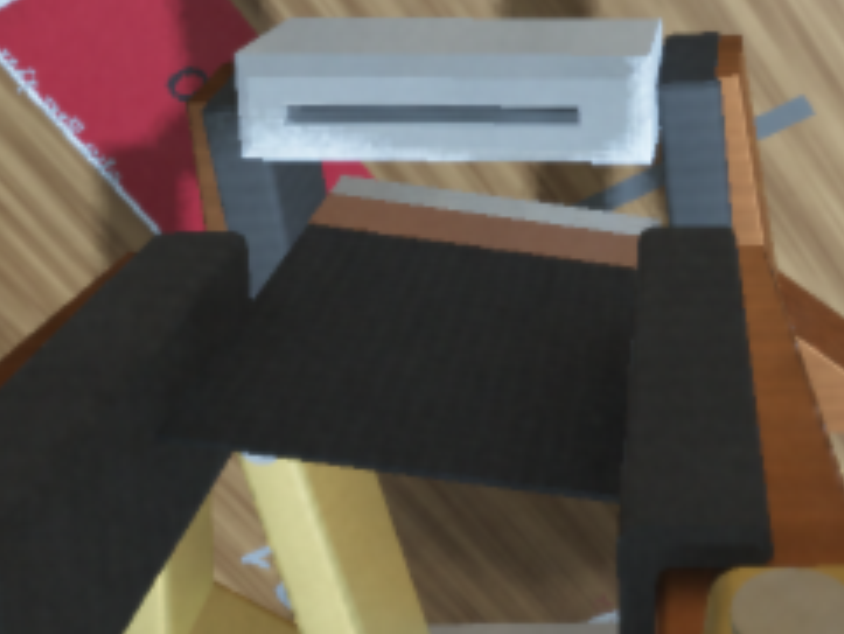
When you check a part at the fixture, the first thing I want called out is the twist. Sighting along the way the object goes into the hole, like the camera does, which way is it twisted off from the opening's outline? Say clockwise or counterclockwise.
clockwise
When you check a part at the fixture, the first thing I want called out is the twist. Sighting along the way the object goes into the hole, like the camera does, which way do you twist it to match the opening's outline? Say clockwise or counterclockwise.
counterclockwise
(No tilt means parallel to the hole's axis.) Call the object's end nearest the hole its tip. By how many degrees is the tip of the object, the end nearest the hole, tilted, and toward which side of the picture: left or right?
3.7° to the left
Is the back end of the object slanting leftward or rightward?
It slants rightward.
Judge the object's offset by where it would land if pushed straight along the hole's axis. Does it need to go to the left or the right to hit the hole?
left
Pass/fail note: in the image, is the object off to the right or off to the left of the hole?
Off to the right
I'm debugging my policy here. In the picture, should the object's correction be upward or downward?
Upward
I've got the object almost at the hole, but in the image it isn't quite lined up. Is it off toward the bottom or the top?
bottom
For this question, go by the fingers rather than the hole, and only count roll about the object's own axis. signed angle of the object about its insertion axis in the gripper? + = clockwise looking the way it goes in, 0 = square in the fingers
+9.0°
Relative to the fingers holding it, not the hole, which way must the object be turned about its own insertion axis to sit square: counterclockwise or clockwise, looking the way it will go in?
Counterclockwise
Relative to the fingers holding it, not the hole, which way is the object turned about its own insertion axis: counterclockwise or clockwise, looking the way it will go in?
Clockwise
